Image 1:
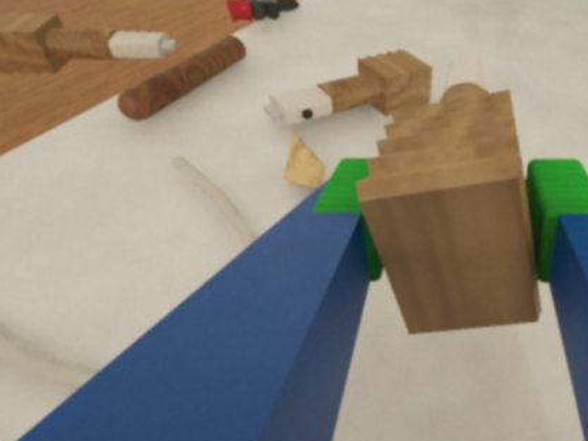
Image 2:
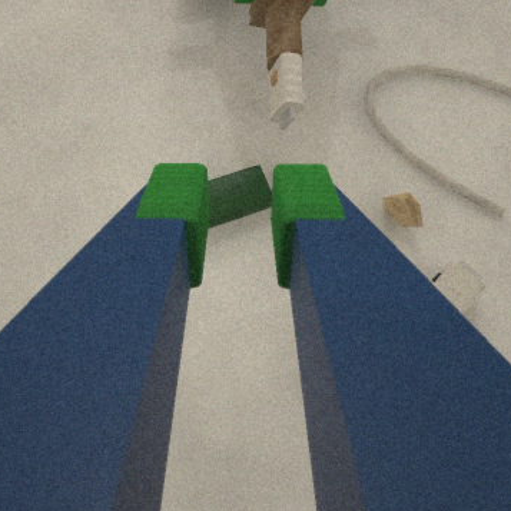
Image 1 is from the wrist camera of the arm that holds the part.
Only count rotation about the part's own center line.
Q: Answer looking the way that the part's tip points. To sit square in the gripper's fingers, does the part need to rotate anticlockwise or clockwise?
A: clockwise

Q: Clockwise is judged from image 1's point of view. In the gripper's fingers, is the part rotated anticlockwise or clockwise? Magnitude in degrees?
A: 11° anticlockwise

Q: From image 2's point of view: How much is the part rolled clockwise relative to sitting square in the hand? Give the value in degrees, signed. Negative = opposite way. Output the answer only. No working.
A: +11
